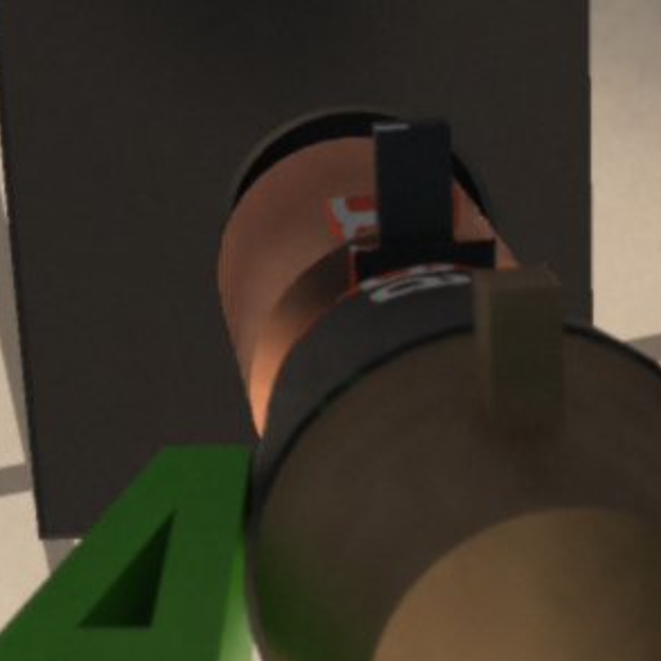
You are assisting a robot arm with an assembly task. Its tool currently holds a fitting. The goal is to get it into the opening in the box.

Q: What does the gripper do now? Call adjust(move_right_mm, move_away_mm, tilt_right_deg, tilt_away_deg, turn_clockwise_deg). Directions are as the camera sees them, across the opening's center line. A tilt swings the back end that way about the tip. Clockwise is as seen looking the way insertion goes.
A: adjust(0.3, 2.2, -10, 1, 0)
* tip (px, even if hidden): (351, 265)
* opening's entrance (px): (357, 241)
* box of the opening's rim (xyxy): [227, 114, 487, 363]
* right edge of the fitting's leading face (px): (476, 271)
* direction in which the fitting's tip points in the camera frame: [-0.17, -0.29, 0.94]
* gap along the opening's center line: 13.1 mm
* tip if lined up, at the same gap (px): (352, 296)
